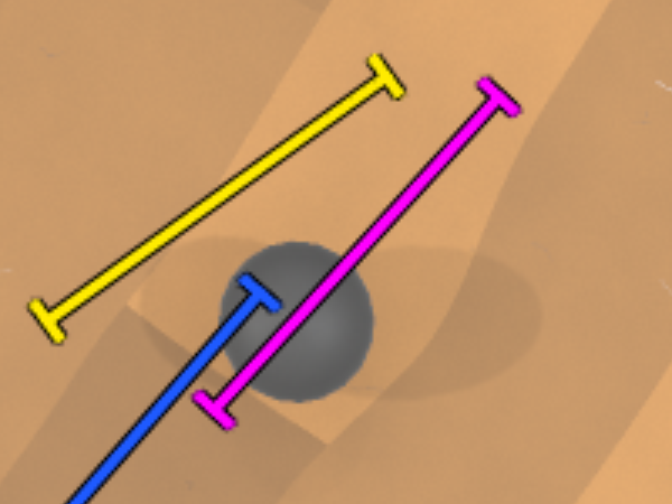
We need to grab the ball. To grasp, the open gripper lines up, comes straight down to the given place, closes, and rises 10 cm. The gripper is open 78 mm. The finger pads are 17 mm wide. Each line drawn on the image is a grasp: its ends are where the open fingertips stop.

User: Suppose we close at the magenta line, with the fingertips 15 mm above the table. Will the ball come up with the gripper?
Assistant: Yes
